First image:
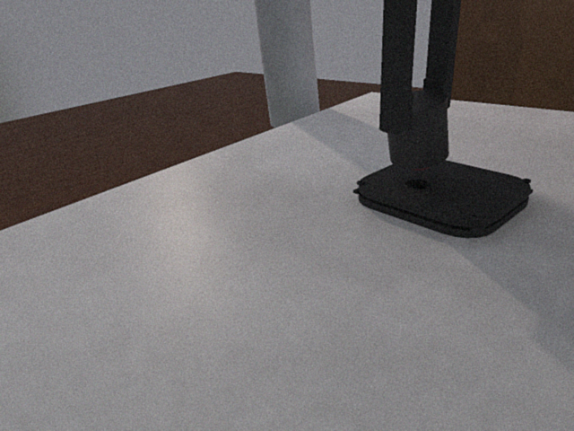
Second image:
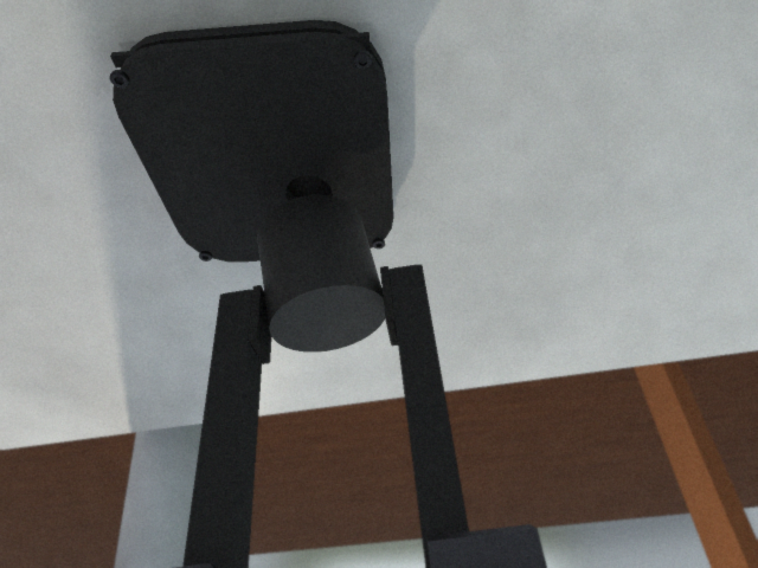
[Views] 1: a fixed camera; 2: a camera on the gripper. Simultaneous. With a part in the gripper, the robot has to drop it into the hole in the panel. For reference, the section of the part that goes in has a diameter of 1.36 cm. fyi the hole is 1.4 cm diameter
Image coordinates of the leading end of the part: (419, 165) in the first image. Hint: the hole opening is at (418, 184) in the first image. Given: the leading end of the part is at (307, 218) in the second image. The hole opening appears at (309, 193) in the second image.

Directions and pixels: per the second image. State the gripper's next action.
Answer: Tilt the part's rear end 11.1° left, pivoting on its tip. Then slide it straight in.
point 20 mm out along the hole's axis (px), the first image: (421, 148)
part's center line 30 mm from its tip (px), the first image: (415, 111)
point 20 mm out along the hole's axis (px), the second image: (306, 242)
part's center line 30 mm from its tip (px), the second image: (325, 302)
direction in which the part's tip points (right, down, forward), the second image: [-0.23, -0.79, 0.56]
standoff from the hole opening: 10.5 mm
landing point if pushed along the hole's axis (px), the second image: (309, 193)
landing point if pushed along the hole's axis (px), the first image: (418, 184)
